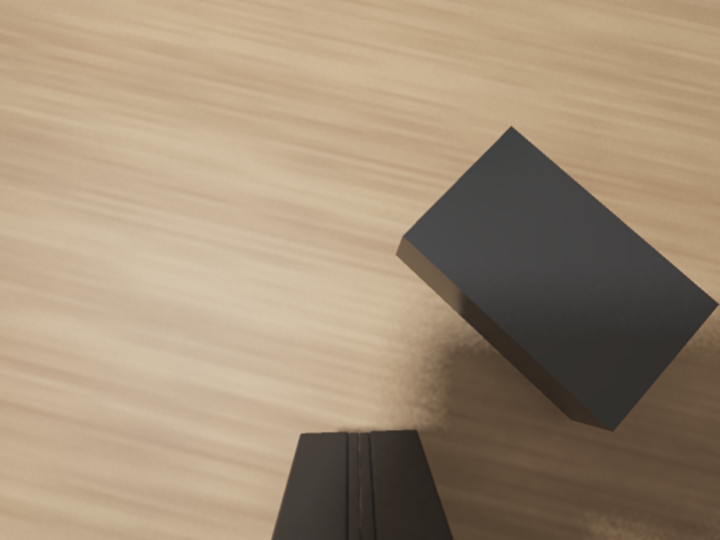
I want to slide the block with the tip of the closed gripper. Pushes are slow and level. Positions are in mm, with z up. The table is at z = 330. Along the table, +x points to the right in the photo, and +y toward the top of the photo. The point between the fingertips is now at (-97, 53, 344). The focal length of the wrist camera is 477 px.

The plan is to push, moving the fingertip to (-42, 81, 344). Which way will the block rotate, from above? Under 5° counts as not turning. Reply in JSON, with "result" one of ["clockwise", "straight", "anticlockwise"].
{"result": "anticlockwise"}
